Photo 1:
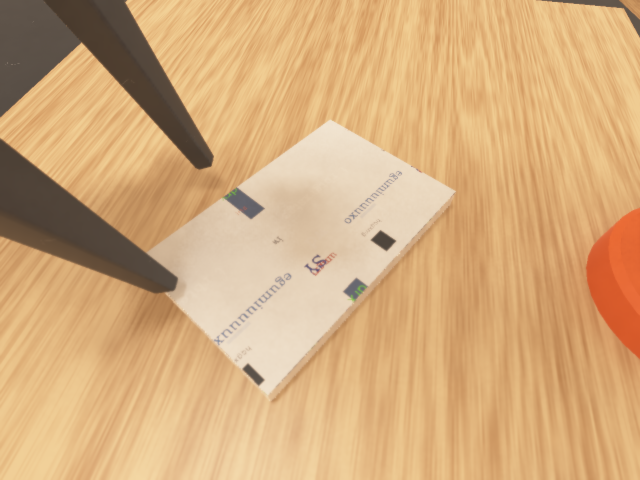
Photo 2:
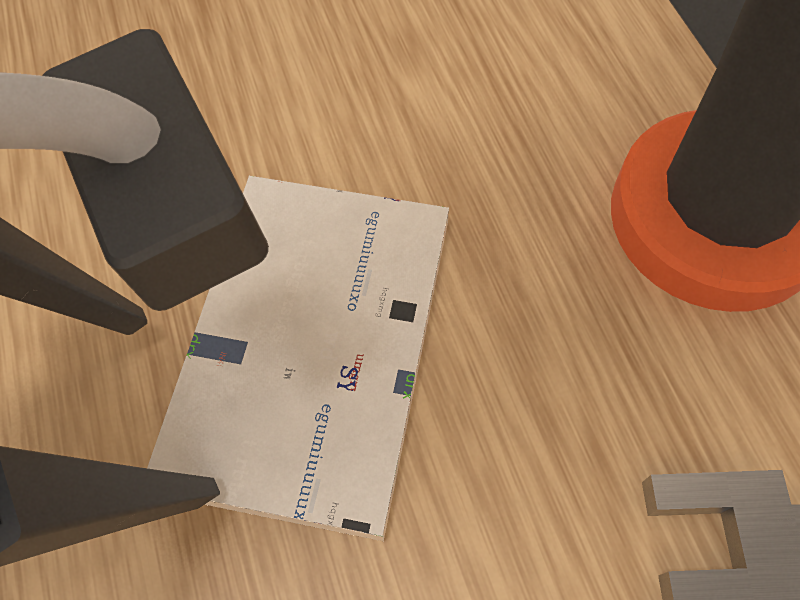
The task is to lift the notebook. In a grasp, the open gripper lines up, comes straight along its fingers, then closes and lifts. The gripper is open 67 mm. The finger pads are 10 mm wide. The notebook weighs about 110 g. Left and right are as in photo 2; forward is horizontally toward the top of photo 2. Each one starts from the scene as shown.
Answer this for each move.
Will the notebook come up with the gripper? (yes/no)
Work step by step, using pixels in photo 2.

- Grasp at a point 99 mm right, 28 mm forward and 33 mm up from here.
Open fingertips: (399, 218) and (496, 373)
Their height above the table: 48 mm
Way in: clear.
Between the pads: nothing. They close 37 mm short of it.
Answer: no

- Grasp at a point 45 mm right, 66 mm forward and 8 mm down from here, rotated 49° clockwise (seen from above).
Open fingertips: (272, 324) and (338, 191)
Their height above the table: 7 mm
Way in: a finger hits the notebook at (256, 316).
Answer: no
